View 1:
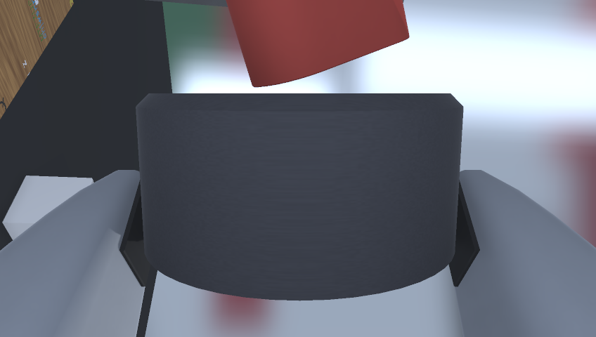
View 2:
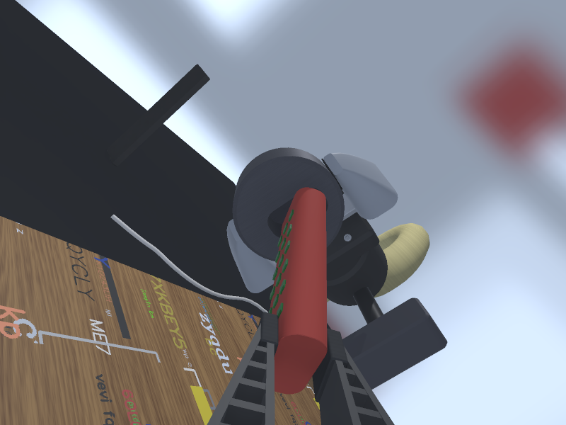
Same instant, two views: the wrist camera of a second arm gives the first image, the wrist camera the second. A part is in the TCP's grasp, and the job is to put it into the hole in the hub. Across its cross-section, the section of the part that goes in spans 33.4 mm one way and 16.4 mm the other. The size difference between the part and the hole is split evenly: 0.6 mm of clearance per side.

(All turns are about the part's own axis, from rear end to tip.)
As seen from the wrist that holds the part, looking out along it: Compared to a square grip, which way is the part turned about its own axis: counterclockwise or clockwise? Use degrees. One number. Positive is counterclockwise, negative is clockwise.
-3

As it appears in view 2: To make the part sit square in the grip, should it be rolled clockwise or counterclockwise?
counterclockwise

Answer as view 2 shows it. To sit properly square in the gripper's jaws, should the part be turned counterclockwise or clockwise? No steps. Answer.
counterclockwise

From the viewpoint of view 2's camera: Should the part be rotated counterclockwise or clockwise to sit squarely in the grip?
counterclockwise
